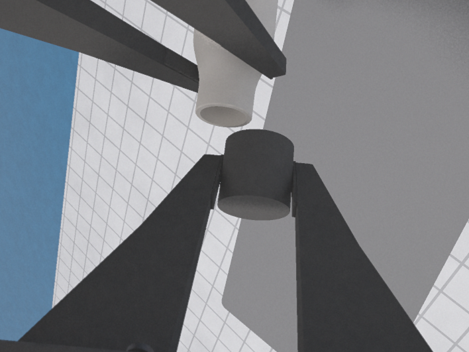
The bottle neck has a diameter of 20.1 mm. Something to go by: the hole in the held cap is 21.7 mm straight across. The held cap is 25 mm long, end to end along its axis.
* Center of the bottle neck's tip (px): [223, 116]
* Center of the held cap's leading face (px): [259, 145]
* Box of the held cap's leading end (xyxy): [225, 128, 294, 160]
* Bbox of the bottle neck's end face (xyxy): [196, 104, 250, 127]
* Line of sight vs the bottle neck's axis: 66°
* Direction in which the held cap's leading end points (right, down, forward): [0.08, -0.91, 0.42]
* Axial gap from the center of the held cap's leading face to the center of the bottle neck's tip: 3.7 mm
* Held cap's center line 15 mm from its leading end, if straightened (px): [255, 183]
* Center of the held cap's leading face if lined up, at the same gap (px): [222, 126]
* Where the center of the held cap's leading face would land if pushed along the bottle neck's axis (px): [260, 136]

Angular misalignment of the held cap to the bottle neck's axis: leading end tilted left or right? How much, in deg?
0°

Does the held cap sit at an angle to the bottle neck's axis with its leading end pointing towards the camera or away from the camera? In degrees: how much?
6° away

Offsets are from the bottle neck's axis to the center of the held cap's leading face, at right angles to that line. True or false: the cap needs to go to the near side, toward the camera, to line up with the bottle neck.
True

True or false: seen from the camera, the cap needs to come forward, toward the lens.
True

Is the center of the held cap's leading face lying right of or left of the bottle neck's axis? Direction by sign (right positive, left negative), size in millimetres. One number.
14.3

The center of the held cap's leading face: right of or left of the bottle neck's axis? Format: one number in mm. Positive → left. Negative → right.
-14.3
